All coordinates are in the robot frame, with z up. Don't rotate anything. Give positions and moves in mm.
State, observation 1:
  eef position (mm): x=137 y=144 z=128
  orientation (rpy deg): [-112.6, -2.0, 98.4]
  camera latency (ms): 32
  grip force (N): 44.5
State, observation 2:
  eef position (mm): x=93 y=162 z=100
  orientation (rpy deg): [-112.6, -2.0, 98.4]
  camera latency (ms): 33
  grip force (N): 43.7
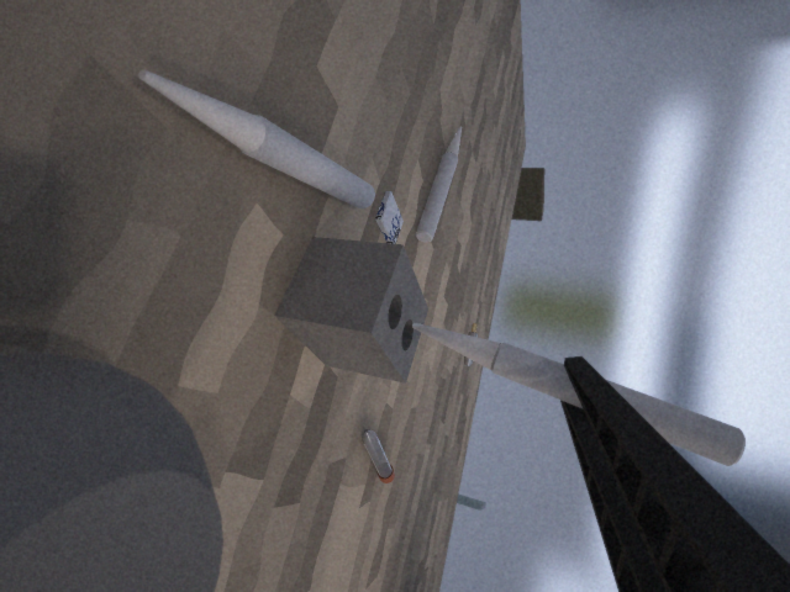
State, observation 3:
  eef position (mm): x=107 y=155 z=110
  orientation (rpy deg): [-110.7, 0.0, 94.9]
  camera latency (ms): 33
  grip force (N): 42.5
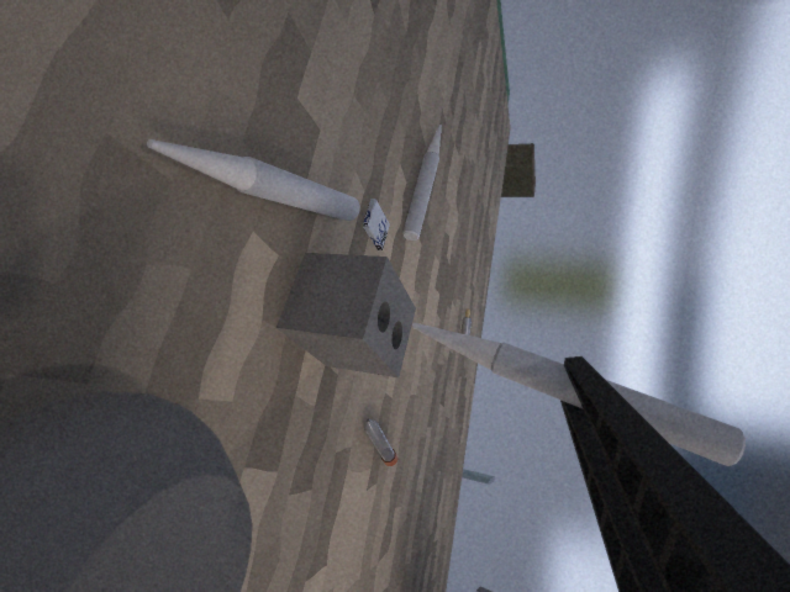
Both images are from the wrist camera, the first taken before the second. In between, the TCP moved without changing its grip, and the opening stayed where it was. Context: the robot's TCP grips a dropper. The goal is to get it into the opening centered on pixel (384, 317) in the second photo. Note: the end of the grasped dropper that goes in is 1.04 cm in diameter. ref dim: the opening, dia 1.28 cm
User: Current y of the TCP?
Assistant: 155
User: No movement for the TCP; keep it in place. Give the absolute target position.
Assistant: x=107 y=155 z=110
